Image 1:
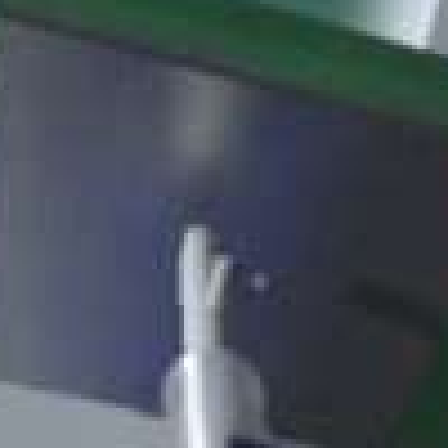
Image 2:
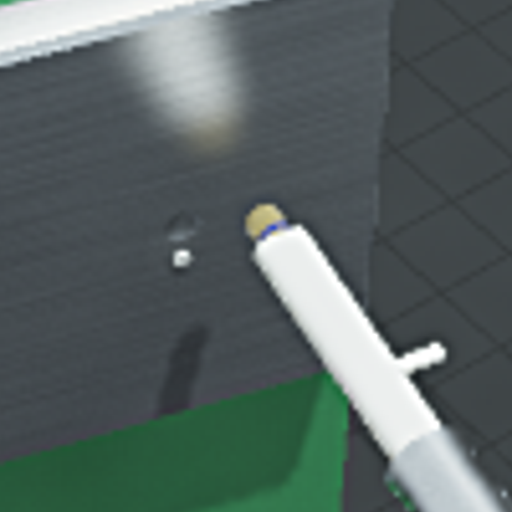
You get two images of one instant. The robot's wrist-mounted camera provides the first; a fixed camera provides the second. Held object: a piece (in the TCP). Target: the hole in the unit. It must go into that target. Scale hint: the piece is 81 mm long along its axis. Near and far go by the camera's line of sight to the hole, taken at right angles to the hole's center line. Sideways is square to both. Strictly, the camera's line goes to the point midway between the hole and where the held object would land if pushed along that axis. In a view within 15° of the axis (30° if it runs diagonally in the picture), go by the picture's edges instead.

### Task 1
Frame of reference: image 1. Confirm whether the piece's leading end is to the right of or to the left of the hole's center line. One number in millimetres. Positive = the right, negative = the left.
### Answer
-3.4
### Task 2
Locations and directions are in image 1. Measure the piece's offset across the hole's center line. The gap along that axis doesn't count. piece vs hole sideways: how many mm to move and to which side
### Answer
3.4 mm, right
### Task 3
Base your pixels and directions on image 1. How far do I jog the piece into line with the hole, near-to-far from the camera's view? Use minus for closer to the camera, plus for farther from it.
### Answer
+7.6 mm
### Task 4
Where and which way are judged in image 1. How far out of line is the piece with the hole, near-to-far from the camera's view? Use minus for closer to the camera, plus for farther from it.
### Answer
-7.6 mm
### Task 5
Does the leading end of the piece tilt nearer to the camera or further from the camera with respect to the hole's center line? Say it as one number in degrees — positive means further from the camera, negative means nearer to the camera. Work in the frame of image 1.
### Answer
4
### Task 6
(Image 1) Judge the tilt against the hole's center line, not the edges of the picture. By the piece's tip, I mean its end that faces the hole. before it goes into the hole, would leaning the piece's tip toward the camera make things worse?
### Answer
no
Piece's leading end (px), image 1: [198, 239]
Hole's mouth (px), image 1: [223, 272]
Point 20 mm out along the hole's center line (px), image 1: [223, 354]
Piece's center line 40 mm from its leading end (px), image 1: [212, 406]
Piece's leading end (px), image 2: [261, 217]
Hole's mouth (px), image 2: [182, 226]
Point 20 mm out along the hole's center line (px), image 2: [251, 350]
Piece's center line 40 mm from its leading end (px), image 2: [437, 475]
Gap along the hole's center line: 6.2 mm
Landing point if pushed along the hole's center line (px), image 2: [239, 180]
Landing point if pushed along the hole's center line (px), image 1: [199, 217]
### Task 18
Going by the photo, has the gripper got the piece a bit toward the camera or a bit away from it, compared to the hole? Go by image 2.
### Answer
A bit toward the camera, 2.1 mm.
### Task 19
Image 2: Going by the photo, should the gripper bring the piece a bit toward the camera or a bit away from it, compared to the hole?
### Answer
A bit away from the camera, 2.1 mm.
